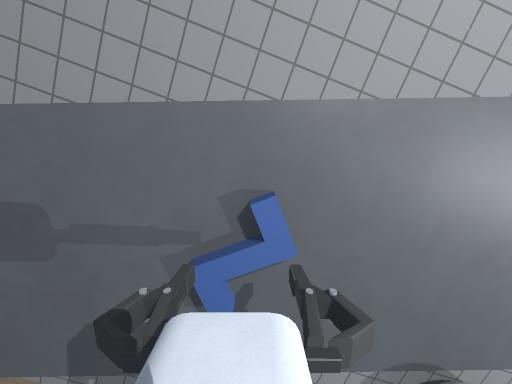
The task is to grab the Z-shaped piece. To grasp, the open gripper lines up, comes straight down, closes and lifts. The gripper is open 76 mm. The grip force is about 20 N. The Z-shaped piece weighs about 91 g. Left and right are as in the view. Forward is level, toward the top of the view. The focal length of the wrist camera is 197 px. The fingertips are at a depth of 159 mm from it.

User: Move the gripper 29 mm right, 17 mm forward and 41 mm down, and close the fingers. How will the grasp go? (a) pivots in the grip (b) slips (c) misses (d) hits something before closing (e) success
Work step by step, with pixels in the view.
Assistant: Open fingertips: (235, 232) and (312, 232)
Their height above the table: 16 mm
Way in: clear.
The fingers overlap it by 5 mm from their tips.
Width at the pads: 32 mm
Once gripped, the pads press on it about 10° from head-on.
Weight: about 91 g
Center of mass: (242, 257), 46 mm horizontally from the middle of where it's gripped
The pads can hold that.
Answer: e

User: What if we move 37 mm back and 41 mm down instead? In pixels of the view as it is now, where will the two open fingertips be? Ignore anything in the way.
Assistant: (209, 280) and (281, 280)

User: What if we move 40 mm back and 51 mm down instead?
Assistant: (211, 276) and (279, 277)

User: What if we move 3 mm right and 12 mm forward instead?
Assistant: (198, 258) and (293, 259)

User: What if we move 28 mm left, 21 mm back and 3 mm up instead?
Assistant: (161, 297) and (254, 298)

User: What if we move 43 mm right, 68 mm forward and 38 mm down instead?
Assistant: (248, 181) and (330, 182)
